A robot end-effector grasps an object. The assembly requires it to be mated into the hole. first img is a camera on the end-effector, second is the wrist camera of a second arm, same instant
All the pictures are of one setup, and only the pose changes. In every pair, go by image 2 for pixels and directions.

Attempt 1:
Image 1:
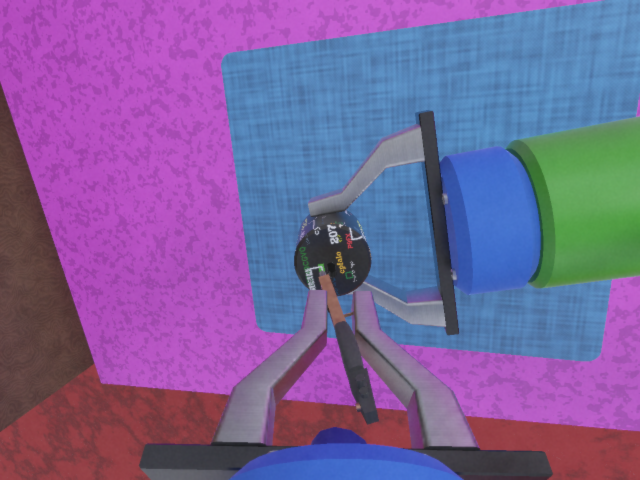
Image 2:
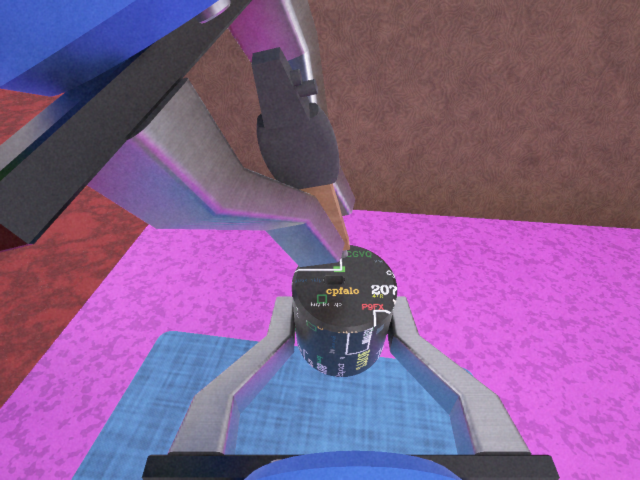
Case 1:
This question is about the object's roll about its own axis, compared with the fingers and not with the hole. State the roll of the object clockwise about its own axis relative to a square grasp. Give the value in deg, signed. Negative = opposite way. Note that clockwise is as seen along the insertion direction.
-13.1
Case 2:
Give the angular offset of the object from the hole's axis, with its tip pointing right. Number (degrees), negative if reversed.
+11.7
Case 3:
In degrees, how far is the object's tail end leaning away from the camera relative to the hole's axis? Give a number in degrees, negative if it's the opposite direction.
-9.3
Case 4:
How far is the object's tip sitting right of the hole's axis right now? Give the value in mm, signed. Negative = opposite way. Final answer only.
+1
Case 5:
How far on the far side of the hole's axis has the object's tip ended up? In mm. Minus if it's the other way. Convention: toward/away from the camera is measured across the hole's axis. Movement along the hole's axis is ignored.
+4
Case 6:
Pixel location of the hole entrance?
[333, 279]
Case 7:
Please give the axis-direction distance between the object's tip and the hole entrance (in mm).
8 mm

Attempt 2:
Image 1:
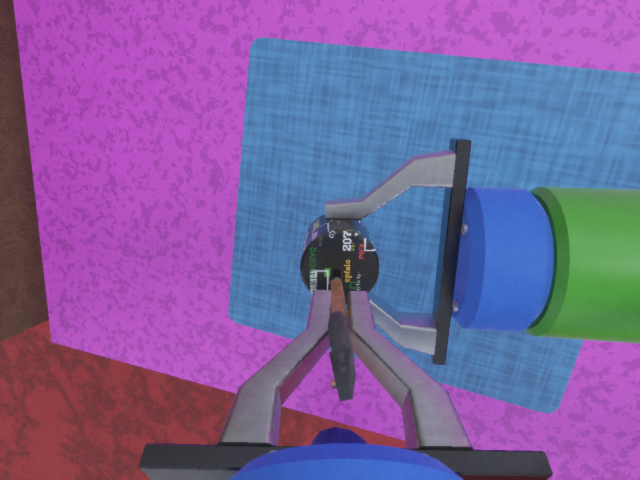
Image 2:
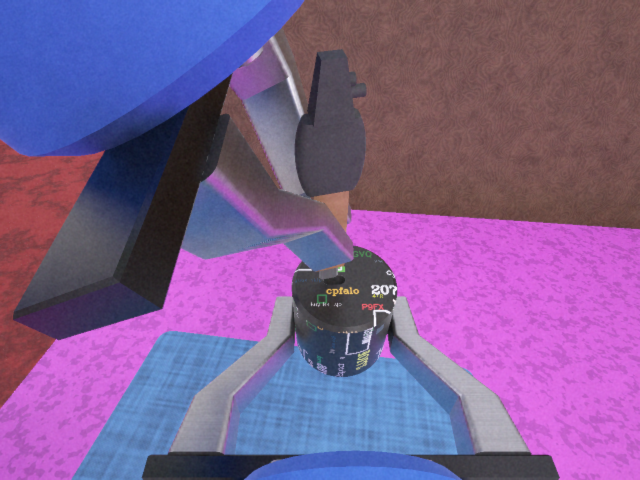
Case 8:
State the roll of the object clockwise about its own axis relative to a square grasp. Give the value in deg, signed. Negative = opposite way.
-14.1
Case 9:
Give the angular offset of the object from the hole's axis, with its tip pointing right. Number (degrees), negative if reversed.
+0.3
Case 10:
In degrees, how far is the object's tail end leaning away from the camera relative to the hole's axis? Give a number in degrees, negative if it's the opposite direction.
+0.5
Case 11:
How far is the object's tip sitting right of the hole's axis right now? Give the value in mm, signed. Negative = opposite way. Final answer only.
-2
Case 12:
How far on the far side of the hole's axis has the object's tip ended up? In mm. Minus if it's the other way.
0
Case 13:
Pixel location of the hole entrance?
[333, 279]
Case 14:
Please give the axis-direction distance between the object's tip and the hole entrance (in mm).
3 mm

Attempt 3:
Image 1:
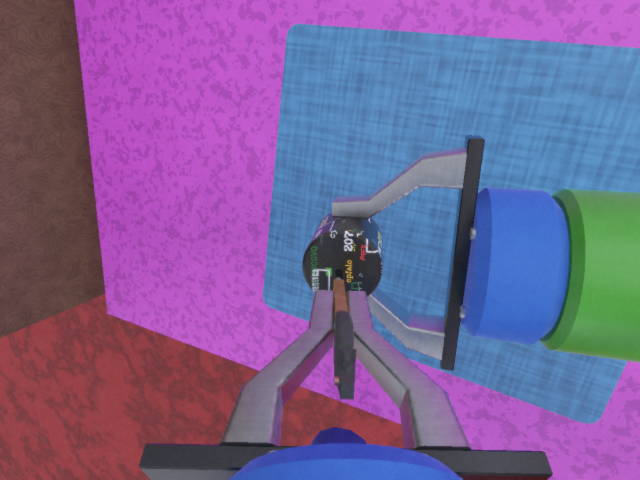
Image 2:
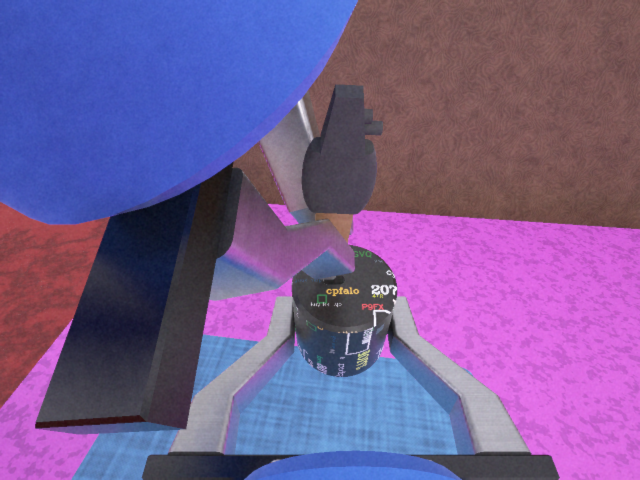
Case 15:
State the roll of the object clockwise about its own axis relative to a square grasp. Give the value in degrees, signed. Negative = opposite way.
0.0
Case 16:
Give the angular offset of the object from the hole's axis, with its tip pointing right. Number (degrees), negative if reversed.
-2.9
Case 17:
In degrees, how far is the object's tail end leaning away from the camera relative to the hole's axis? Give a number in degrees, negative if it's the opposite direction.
-7.9
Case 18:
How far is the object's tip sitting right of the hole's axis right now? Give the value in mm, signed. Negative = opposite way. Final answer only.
-3
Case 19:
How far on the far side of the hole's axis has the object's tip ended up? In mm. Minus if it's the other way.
0
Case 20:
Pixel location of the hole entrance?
[333, 279]
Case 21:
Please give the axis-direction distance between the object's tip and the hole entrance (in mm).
2 mm

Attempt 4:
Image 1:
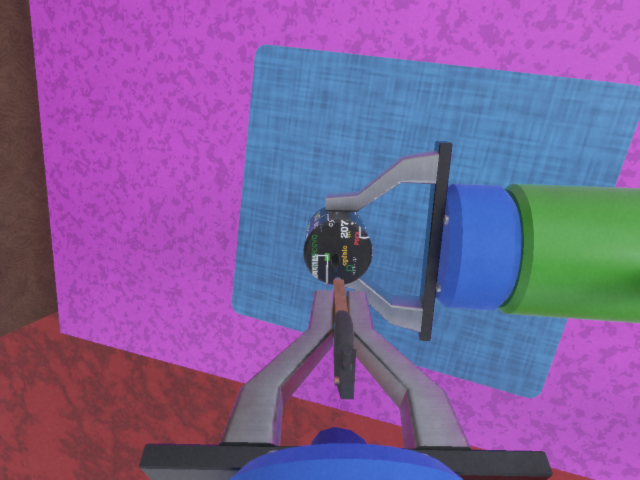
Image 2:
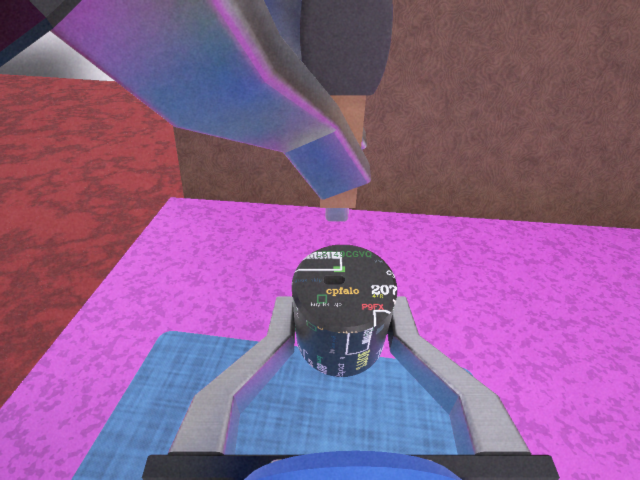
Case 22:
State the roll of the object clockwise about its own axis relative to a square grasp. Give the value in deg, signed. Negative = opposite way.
0.0
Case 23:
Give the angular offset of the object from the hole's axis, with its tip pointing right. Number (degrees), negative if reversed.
0.0
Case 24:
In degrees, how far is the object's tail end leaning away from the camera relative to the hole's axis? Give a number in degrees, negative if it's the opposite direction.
0.0
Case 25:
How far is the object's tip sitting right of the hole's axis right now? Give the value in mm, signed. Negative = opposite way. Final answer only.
0
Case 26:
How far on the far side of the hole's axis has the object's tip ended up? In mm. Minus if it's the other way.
0
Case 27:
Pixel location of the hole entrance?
[333, 279]
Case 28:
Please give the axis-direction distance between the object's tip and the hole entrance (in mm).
28 mm
